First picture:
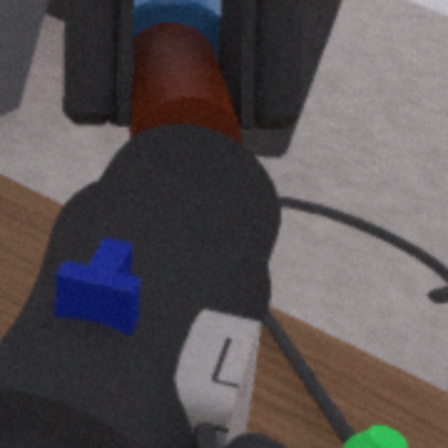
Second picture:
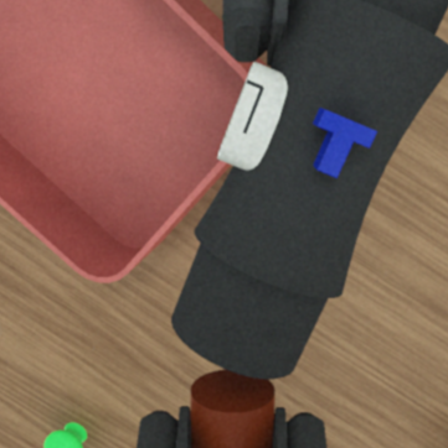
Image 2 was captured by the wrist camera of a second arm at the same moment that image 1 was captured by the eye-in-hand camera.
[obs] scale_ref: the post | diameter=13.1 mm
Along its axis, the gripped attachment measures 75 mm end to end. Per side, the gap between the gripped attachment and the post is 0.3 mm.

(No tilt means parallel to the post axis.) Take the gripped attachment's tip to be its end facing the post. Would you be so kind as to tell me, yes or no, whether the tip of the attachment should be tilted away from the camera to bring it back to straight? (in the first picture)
No

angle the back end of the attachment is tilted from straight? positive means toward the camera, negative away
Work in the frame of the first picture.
+5.6°

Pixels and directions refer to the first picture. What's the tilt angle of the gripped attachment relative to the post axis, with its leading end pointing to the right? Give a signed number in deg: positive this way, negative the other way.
20.0

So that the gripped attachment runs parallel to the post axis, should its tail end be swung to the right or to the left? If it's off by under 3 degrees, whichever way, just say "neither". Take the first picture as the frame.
right

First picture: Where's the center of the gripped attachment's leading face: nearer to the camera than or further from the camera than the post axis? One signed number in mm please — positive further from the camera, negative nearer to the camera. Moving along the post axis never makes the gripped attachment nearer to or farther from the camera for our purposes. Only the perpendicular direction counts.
4.1

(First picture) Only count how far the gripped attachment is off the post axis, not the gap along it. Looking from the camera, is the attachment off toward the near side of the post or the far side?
Far side

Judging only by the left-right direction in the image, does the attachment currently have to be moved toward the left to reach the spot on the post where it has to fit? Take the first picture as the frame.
No

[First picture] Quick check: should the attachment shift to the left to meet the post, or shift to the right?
It should shift to the right.
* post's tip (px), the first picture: (187, 146)
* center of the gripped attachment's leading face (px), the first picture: (190, 205)
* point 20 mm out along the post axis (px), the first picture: (209, 239)
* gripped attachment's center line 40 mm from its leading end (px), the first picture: (78, 431)
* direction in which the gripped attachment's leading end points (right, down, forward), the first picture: [0.33, -0.43, 0.84]
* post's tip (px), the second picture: (232, 389)
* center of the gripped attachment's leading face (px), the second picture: (233, 341)
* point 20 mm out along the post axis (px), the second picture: (234, 267)
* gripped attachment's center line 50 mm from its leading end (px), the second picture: (372, 22)
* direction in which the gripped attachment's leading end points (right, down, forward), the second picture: [-0.37, 0.88, 0.30]
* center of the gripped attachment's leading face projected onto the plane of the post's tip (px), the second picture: (232, 375)
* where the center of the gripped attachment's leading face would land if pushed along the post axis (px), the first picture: (184, 177)

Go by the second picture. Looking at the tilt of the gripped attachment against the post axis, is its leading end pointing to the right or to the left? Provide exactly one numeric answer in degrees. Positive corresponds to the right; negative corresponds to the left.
-20.8
